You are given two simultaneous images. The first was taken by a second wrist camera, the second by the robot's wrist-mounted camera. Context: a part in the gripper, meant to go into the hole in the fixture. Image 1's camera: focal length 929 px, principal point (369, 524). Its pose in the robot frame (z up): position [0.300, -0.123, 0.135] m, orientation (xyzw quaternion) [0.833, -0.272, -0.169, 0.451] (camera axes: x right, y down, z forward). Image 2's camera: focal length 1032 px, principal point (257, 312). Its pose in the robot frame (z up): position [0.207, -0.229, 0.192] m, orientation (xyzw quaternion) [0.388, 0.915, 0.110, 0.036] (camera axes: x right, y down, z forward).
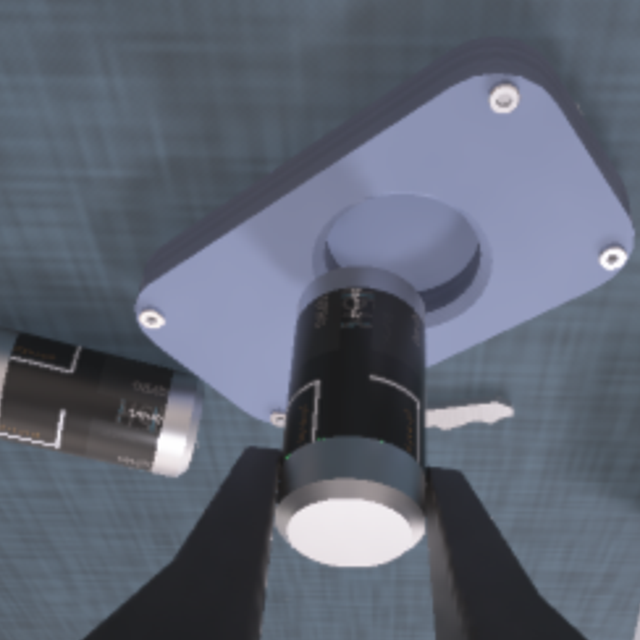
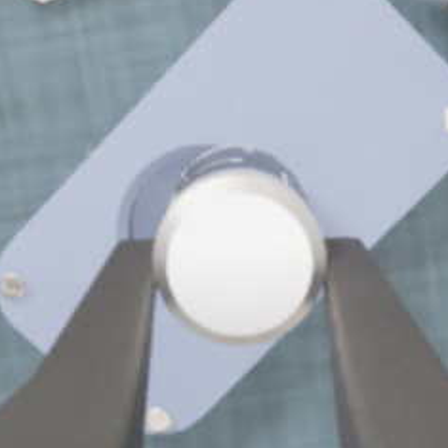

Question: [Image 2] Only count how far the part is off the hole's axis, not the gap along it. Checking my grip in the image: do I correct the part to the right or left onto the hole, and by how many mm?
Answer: Left, 6.1 mm
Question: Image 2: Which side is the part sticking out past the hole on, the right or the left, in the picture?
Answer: right
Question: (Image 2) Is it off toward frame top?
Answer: Yes
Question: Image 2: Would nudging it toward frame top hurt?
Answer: Yes
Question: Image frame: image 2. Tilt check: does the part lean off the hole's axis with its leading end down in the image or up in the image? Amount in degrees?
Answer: 1 degree up
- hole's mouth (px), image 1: (401, 266)
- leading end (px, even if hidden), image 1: (361, 308)
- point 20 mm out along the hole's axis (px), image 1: (399, 351)
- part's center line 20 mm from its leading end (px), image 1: (357, 393)
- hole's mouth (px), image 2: (204, 233)
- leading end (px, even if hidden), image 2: (238, 208)
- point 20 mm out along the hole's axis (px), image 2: (200, 253)
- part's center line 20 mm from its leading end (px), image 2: (239, 228)
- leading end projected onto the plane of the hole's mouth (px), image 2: (238, 204)
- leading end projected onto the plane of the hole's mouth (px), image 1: (363, 284)
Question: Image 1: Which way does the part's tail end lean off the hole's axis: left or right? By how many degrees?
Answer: 0 degrees
